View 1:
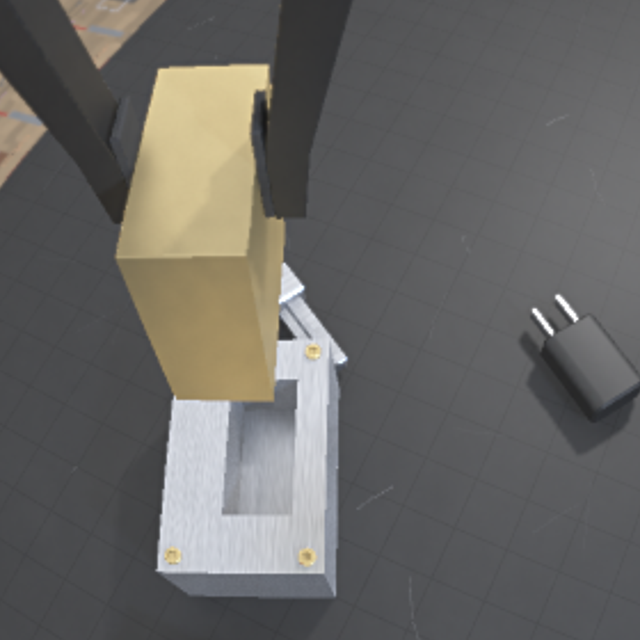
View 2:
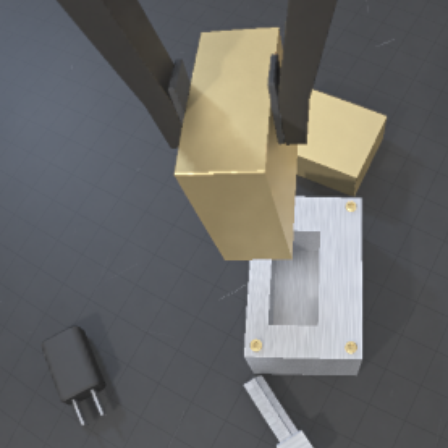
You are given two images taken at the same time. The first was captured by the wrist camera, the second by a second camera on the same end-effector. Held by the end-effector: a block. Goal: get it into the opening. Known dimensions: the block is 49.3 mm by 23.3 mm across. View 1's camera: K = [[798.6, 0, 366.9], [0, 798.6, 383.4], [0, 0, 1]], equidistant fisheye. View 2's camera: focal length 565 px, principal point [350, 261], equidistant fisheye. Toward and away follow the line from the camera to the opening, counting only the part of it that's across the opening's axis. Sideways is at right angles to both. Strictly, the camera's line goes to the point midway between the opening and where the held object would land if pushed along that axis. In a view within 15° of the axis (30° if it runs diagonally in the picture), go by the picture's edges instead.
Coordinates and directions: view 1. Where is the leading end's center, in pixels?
[233, 311]
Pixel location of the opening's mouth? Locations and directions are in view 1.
[260, 445]
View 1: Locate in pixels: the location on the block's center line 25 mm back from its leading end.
[219, 252]
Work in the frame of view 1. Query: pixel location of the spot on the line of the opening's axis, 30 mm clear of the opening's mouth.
[243, 410]
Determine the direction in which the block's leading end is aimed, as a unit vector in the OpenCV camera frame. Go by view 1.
[-0.02, 0.44, 0.90]
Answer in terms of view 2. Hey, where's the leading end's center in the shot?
[262, 195]
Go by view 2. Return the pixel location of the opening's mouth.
[294, 276]
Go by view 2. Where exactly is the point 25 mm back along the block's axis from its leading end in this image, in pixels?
[250, 158]
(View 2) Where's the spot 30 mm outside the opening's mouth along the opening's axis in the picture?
[292, 252]
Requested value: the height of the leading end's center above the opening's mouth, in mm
86 mm
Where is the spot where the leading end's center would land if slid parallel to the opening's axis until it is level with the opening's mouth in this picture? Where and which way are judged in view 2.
[278, 280]
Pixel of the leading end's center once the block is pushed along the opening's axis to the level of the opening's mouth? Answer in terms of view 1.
[284, 440]
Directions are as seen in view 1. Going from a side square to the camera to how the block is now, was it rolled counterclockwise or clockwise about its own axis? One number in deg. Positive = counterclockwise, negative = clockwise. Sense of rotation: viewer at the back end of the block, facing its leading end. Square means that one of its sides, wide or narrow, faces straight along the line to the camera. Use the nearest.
-16
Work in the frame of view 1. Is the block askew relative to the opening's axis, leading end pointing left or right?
left
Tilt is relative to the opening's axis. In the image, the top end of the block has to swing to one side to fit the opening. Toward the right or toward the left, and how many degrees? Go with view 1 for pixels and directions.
Toward the left, 4°
